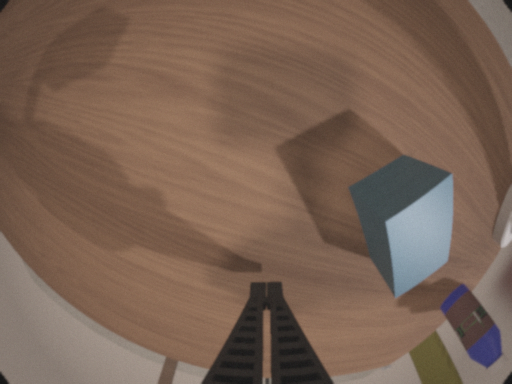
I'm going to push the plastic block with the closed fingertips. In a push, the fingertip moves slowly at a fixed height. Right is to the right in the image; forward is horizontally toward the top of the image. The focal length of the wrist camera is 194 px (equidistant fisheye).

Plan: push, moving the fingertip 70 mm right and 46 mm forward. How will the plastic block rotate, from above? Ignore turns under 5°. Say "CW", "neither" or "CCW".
CW
